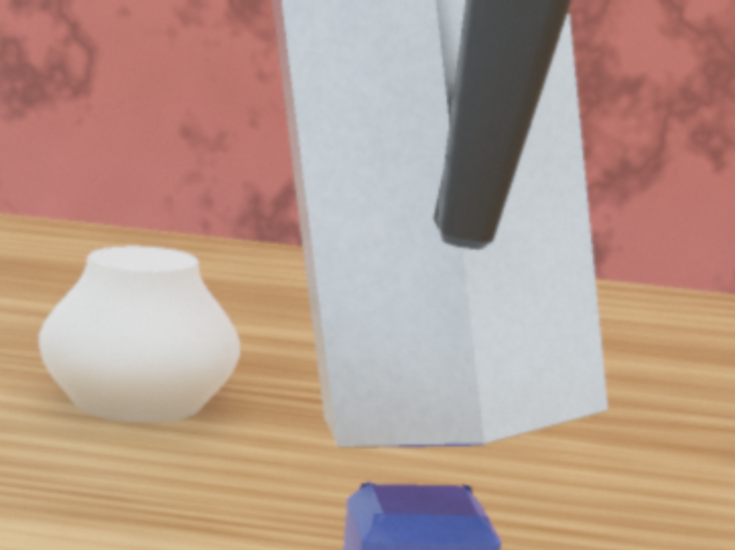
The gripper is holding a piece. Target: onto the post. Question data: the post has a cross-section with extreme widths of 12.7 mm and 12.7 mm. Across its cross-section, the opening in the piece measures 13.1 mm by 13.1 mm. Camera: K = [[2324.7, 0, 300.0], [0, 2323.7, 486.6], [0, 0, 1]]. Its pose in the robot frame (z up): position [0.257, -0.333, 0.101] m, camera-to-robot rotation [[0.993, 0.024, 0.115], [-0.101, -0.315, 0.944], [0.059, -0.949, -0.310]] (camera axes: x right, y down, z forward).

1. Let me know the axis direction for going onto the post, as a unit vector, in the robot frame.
[0.00, 0.00, -1.00]
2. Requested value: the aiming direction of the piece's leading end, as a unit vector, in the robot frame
[0.17, -0.11, -0.98]
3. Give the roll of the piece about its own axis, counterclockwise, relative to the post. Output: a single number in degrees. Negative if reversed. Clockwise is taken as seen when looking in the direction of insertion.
-1.6
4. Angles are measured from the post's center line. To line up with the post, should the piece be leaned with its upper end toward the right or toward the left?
Its upper end should be leaned toward the right.
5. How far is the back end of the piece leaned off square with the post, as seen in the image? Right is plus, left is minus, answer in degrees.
-10.9°
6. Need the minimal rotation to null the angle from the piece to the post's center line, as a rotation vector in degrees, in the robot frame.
[6, 10, 0]
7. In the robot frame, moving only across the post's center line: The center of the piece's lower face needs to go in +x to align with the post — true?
No
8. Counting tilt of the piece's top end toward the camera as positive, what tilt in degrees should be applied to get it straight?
4.5°
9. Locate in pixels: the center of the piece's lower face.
(462, 416)
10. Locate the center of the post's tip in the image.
(424, 499)
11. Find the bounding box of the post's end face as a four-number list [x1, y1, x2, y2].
[360, 480, 490, 519]
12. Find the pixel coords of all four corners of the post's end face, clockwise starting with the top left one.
(360, 480), (470, 482), (490, 519), (375, 516)
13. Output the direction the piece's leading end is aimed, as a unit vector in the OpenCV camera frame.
[0.12, 0.97, 0.22]
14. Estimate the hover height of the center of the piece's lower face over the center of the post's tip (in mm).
8.0
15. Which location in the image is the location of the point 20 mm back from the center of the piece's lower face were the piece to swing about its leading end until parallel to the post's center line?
(480, 198)
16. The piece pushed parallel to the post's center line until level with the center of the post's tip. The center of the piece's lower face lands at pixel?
(455, 500)
